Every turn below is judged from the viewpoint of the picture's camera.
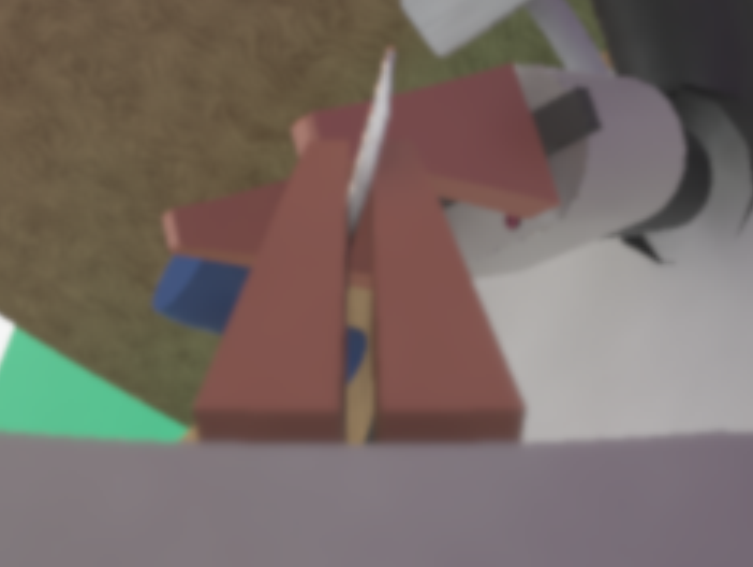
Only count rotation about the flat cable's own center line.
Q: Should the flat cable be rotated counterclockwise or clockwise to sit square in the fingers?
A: counterclockwise
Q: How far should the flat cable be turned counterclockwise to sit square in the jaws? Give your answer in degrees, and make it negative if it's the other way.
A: 14.4
